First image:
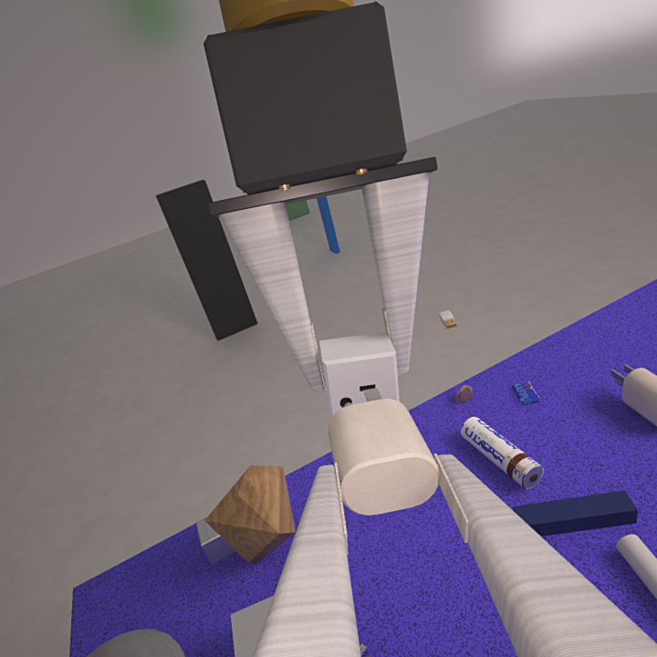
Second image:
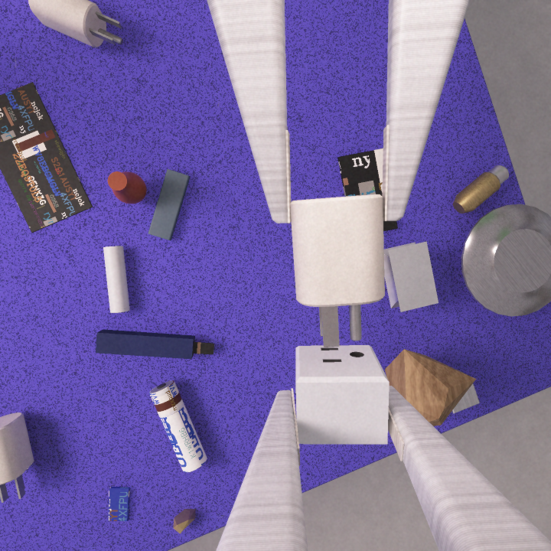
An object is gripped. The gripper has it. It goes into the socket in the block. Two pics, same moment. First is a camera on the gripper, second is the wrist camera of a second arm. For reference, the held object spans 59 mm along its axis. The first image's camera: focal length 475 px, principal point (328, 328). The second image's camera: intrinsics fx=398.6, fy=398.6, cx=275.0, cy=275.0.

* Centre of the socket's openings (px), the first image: (358, 401)
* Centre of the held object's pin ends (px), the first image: (361, 404)
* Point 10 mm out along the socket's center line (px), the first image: (360, 411)
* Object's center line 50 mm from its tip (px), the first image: (385, 471)
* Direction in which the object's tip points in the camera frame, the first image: [-0.12, -0.34, 0.93]
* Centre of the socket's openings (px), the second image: (342, 354)
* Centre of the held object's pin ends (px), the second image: (341, 340)
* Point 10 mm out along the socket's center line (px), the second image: (343, 332)
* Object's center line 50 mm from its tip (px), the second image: (336, 219)
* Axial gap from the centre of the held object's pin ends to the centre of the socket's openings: 7 mm
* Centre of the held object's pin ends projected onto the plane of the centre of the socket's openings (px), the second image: (341, 356)
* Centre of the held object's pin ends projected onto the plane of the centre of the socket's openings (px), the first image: (359, 396)
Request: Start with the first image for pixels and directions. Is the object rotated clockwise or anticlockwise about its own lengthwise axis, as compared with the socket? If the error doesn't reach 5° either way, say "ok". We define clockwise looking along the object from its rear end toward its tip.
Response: ok
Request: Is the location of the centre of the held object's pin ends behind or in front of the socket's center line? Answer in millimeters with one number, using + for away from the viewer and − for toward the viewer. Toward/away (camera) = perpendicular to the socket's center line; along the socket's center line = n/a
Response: -2
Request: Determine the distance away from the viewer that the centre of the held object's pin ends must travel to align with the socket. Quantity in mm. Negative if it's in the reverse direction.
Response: 2
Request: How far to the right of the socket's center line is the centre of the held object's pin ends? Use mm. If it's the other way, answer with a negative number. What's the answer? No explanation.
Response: 1
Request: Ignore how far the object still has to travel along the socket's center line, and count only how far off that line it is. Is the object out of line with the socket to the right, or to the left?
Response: right
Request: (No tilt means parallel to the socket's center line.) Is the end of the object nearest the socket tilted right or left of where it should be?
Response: left
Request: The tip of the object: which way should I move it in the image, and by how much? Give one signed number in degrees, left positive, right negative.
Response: -3°
